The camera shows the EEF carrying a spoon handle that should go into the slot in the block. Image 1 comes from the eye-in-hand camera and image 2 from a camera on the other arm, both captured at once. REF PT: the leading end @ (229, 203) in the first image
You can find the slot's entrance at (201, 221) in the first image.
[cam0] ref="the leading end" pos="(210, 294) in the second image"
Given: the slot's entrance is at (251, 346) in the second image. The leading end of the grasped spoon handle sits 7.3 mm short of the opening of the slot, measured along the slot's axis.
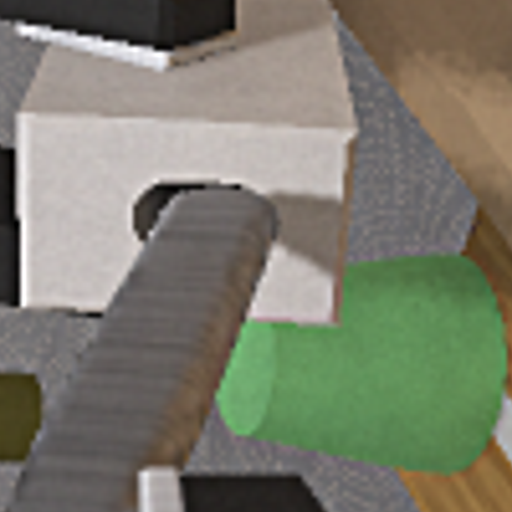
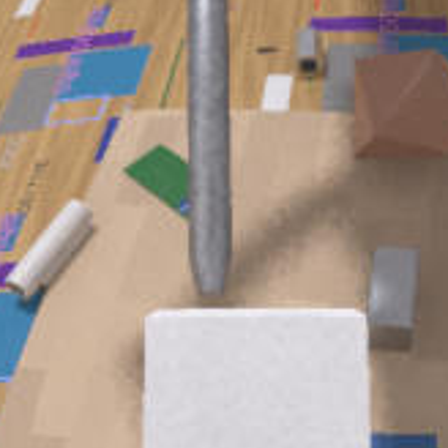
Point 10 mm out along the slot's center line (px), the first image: (198, 263)
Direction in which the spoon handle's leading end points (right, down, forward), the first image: [0.27, -0.50, 0.82]
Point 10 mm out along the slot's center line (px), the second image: (250, 266)
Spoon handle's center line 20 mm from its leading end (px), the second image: (208, 139)
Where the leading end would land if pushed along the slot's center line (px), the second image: (210, 351)
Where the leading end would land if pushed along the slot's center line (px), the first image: (230, 175)
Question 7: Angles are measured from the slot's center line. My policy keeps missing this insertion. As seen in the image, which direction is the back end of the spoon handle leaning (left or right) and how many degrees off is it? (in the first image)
Left, 9 degrees
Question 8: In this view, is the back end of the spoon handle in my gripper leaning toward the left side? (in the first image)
Yes
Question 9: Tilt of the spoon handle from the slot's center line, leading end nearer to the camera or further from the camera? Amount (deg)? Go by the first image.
1 degree further
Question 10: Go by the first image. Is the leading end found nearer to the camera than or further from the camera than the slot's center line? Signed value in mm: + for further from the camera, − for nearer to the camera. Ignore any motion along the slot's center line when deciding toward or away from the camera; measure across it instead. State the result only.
-5.0
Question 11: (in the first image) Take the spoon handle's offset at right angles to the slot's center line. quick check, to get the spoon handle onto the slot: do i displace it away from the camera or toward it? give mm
away from the camera, 5.0 mm
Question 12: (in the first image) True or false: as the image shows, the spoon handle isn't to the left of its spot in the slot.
True
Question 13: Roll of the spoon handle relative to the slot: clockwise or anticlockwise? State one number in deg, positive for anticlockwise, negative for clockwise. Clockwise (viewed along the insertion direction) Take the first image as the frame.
+4
